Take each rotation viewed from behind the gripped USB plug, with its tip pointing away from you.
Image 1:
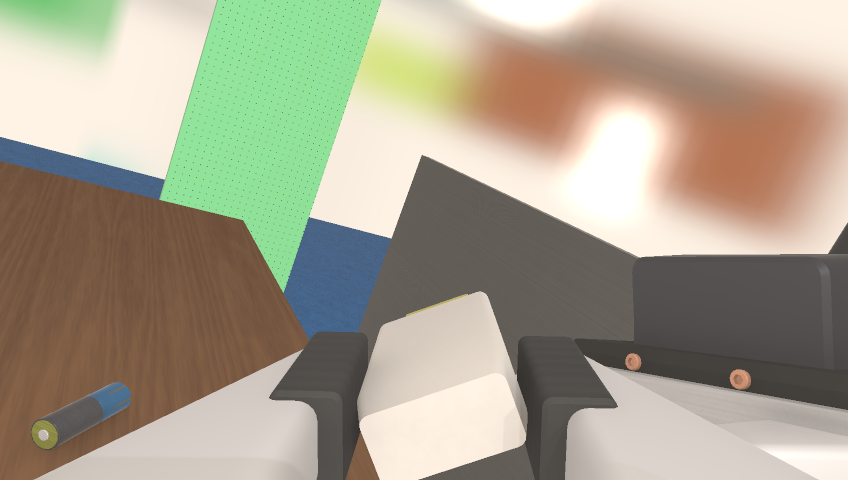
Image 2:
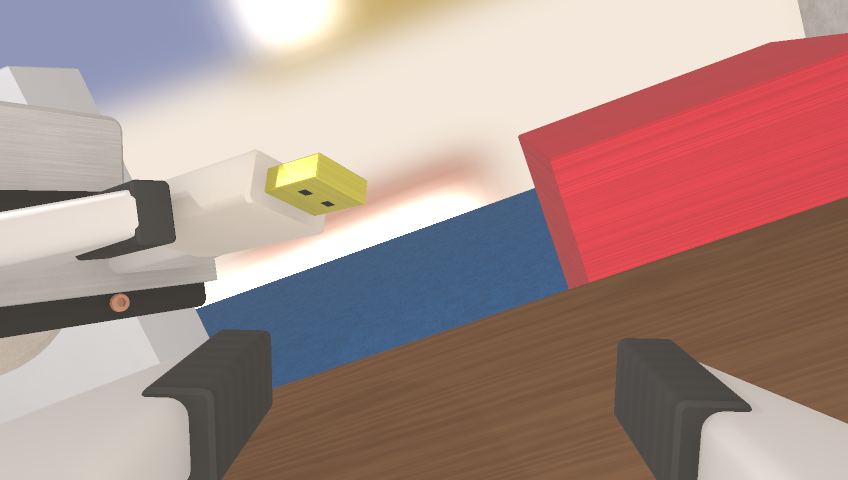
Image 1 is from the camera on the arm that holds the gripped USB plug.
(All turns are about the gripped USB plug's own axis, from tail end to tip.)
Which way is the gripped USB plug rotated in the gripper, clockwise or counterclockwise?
Counterclockwise
